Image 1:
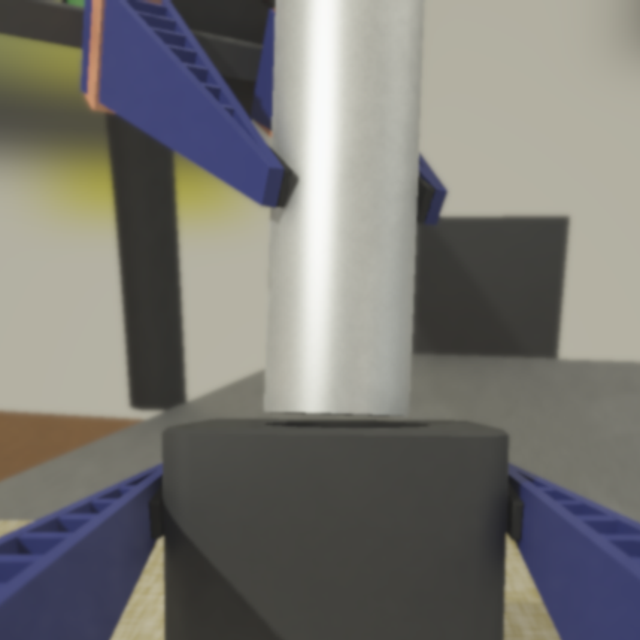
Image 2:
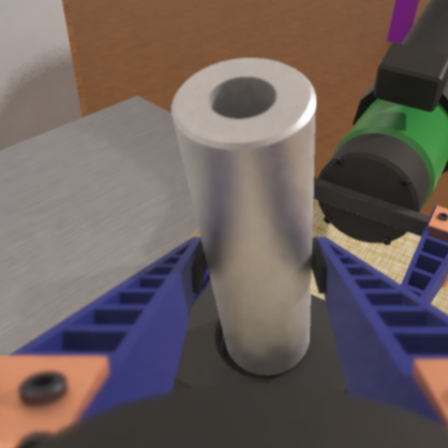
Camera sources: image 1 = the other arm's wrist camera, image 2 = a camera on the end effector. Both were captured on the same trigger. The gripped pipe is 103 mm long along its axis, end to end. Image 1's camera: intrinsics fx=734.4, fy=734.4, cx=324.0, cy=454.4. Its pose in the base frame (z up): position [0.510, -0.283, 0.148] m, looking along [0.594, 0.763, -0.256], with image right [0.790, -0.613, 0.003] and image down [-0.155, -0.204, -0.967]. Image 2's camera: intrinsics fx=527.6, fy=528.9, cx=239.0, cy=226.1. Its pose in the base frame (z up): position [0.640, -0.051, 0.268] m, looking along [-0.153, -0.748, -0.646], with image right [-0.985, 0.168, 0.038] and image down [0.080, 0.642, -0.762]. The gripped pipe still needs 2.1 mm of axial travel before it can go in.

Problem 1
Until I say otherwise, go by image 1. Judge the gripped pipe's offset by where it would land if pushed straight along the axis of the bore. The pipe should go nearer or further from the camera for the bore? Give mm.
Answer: Nearer, 1 mm.
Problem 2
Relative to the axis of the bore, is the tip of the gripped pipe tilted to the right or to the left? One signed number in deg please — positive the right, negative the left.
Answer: -1.5
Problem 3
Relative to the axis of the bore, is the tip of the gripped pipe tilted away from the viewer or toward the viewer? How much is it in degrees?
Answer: toward, 2.3°
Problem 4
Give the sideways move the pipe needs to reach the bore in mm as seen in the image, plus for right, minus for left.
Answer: +2 mm
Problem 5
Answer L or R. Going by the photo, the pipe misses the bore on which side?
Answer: L
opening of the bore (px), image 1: (347, 424)
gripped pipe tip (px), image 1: (336, 414)
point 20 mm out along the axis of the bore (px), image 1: (348, 327)
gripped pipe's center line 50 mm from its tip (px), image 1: (344, 170)
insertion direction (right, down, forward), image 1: [-0.01, 1.00, 0.08]
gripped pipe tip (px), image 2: (267, 335)
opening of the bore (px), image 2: (262, 333)
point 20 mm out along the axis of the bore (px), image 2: (261, 303)
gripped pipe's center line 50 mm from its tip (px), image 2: (258, 250)
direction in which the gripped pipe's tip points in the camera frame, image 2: [0.09, 0.64, 0.77]
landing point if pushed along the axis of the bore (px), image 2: (267, 337)
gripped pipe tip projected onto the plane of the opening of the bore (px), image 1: (336, 424)
